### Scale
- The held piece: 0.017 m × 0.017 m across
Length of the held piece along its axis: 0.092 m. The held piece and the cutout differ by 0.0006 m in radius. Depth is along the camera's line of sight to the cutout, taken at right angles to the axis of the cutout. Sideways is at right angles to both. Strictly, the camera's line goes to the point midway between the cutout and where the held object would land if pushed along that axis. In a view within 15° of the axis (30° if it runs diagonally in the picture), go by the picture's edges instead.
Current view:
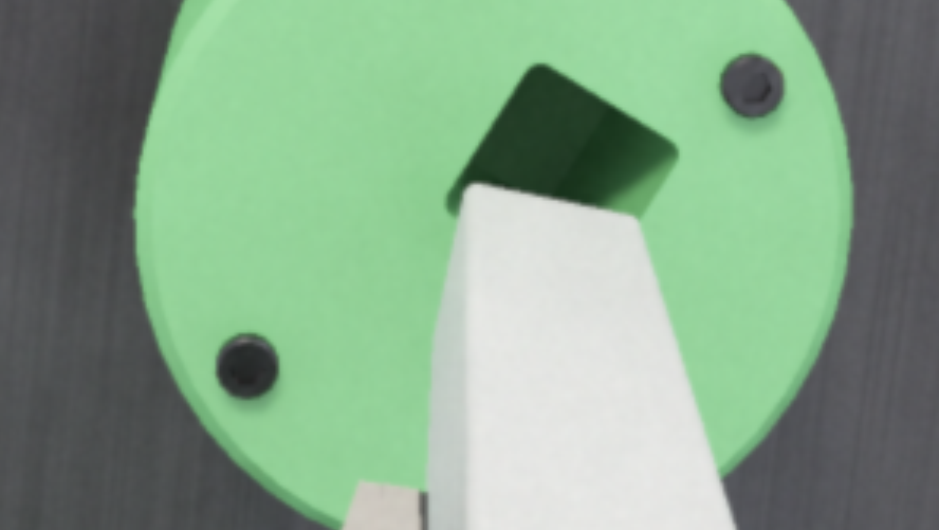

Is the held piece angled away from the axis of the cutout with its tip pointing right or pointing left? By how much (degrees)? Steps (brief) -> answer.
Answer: Tip at (535, 282)
50 mm back along its center line: (559, 484)
If it were straight, that would be at (620, 490)
The difference has a component of 52.7 px left
At about 13.9 px/mm, that's 52.7 / 13.9 = 3.8 mm
Its back end leans asin(3.8 / 50) = 4° that way, so its tip points right
Final answer: Right, 4 degrees
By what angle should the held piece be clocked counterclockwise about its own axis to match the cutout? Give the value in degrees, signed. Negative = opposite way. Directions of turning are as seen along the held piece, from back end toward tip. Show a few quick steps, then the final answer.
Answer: Across its tip, its midline runs from (459, 266) to (611, 298)
Matched to the cutout, that would run from (469, 241) to (600, 323)
So it's rolled about 21° counterclockwise
Final answer: -21
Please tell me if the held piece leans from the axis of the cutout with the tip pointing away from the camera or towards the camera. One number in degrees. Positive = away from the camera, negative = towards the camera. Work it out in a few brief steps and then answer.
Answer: Tip at (535, 282)
50 mm back along its center line: (559, 484)
If it were straight, that would be at (620, 490)
The difference has a component of 29.7 px towards the camera
At about 13.28 px/mm, that's 29.7 / 13.28 = 2.2 mm
Its back end leans asin(2.2 / 50) = 3° that way, so its tip points away from the camera
Final answer: 3
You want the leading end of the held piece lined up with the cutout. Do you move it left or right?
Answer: Right
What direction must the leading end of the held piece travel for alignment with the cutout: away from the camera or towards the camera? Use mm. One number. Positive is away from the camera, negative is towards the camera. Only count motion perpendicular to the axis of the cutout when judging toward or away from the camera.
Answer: -4.7
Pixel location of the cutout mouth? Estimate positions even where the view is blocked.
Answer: (562, 178)
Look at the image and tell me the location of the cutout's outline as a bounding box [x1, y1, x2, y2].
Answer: [437, 56, 685, 299]
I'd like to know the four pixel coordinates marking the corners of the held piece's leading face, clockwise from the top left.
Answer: (475, 192), (627, 223), (595, 371), (443, 340)
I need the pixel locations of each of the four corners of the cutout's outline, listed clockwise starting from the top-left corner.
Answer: (534, 56), (685, 149), (589, 299), (437, 208)
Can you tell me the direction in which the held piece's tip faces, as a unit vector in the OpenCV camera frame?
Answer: [0.03, -0.10, 0.99]
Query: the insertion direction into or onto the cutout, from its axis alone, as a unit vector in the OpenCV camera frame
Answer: [-0.06, -0.11, 0.99]
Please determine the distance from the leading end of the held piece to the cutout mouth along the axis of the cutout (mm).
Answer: 11.4 mm
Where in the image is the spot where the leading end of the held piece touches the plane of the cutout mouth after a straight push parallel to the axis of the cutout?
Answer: (521, 248)
